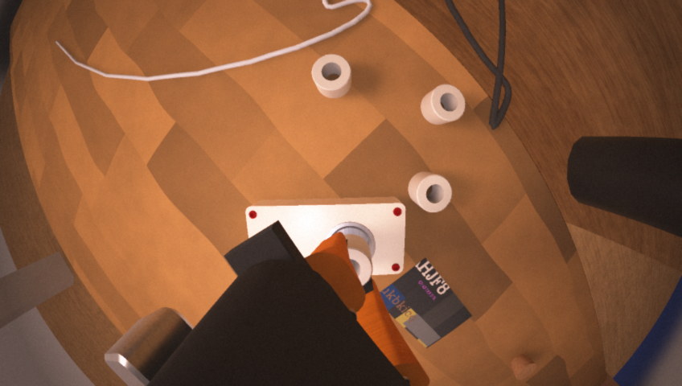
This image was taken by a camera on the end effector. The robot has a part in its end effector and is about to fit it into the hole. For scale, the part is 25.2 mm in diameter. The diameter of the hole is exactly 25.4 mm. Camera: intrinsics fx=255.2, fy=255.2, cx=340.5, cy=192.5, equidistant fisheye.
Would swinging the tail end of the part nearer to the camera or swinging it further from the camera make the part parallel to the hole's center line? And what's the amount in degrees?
2.2 degrees further

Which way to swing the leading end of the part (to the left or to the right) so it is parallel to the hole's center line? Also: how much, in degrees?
1.3 degrees left

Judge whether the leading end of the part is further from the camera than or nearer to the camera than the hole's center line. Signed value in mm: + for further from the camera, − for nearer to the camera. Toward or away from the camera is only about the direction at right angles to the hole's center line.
-0.1
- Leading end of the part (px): x=350, y=253
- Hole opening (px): x=350, y=246
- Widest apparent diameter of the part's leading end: 41 px
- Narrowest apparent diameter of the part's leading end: 38 px
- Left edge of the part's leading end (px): x=329, y=253
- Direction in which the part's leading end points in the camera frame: [0.06, -0.12, 0.99]
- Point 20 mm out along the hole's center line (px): x=350, y=259
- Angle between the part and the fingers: 2.5 degrees
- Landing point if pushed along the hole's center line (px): x=350, y=246
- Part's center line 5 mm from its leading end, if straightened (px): x=350, y=256
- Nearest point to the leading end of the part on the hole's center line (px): x=350, y=253
